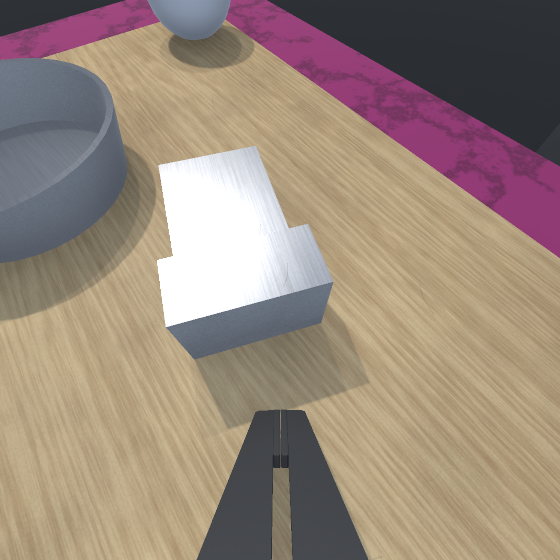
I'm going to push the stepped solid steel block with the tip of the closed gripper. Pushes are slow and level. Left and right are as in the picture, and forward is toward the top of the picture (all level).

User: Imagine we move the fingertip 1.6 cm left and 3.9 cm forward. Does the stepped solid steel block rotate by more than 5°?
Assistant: No
